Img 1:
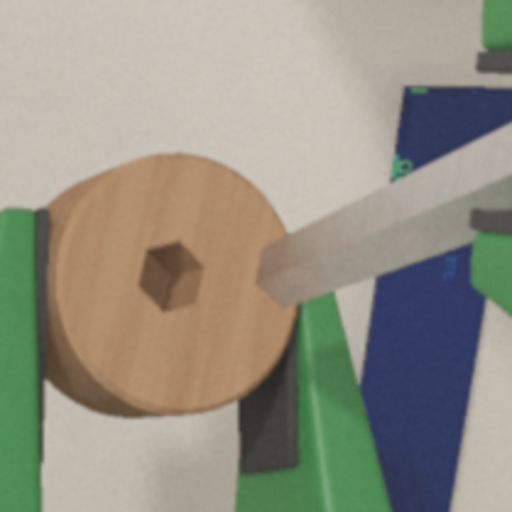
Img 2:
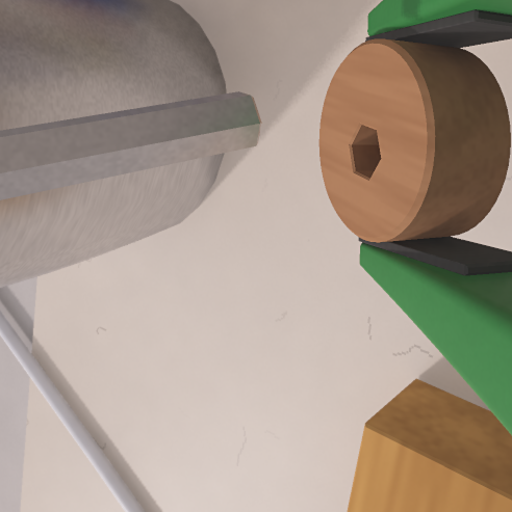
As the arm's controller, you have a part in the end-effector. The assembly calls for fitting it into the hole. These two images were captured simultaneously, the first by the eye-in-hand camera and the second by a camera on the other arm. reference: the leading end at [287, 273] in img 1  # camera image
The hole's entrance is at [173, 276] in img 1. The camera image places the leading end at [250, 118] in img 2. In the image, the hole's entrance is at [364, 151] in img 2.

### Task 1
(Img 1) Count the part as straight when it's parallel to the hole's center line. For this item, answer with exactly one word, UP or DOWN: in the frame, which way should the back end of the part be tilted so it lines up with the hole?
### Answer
DOWN

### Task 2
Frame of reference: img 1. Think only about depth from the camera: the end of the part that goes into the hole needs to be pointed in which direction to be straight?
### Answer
Toward the camera

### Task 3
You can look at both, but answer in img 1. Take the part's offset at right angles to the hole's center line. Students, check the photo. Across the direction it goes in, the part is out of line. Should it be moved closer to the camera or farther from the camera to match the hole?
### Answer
Closer

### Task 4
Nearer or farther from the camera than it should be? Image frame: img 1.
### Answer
farther
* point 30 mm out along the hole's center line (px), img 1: [289, 249]
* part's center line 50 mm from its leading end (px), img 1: [459, 200]
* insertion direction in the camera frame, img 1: [-0.57, 0.16, 0.80]
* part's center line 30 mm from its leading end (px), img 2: [28, 159]
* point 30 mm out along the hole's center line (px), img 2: [187, 150]
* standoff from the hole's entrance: 20.9 mm
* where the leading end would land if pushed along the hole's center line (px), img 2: [369, 121]
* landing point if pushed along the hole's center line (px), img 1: [207, 289]

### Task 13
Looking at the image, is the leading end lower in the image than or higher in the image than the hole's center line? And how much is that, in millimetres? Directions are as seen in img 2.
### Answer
higher, 4.8 mm
